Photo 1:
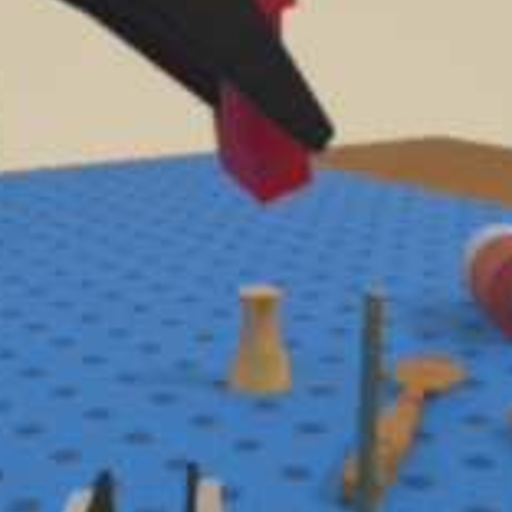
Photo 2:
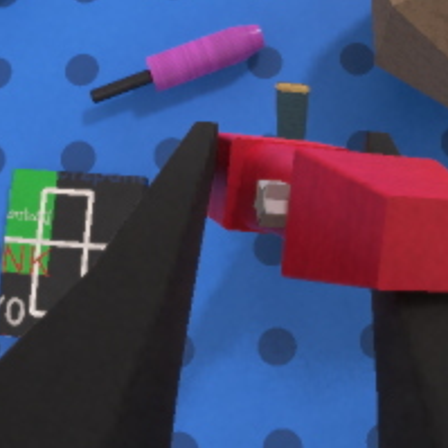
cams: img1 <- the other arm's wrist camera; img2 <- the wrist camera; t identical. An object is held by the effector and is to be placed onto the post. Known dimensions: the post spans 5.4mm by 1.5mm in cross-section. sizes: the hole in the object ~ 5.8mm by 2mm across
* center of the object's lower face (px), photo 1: (266, 175)
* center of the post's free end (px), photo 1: (373, 289)
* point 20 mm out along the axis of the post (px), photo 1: (377, 179)
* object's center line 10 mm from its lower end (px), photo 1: (259, 125)
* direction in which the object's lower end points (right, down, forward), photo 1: [0.11, 0.72, 0.69]
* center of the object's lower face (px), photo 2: (260, 177)
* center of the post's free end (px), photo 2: (292, 86)
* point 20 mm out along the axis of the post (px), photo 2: (294, 33)
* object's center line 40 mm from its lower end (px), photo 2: (399, 231)
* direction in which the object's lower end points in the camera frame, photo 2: [-0.35, -0.01, 0.94]
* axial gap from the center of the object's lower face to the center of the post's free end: 22 mm
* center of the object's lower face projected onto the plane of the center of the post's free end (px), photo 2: (264, 214)
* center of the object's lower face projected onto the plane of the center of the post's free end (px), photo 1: (264, 300)

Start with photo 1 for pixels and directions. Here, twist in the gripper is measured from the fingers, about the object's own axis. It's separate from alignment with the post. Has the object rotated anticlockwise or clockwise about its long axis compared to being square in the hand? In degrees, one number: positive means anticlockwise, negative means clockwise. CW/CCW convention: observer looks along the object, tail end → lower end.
-3

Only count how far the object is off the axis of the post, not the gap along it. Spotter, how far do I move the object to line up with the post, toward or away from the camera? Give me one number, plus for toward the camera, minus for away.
-9 mm

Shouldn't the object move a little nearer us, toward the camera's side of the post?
No

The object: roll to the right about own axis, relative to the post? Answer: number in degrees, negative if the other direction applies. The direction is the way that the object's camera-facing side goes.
3

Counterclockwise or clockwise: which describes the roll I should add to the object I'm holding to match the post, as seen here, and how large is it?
Clockwise, 3°.

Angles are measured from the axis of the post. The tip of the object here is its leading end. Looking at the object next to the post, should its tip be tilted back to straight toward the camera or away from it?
Its tip should be tilted back toward the camera.

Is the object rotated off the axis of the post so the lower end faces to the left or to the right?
right
